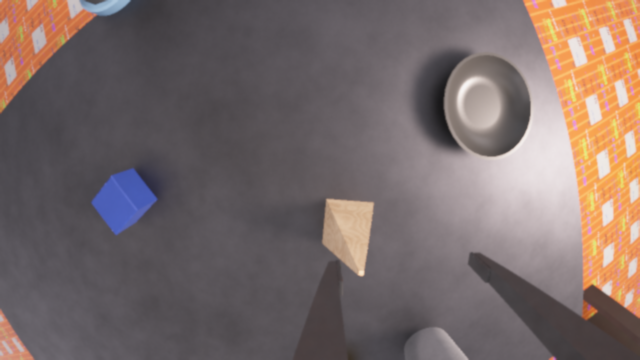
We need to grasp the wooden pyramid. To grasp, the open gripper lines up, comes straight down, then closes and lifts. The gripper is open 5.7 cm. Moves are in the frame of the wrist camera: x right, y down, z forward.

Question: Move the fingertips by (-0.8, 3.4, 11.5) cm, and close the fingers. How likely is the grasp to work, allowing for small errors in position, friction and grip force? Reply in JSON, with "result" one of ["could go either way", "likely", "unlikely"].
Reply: {"result": "could go either way"}

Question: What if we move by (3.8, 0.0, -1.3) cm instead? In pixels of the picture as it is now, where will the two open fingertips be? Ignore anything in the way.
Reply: (438, 271) and (548, 256)

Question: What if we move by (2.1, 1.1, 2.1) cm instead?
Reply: (380, 274) and (484, 265)

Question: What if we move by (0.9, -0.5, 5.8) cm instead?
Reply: (349, 230) and (440, 227)

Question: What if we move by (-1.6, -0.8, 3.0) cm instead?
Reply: (303, 234) and (415, 231)

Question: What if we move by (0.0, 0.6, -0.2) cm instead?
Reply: (339, 280) and (468, 271)

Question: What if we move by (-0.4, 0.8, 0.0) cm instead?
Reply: (329, 284) and (458, 276)
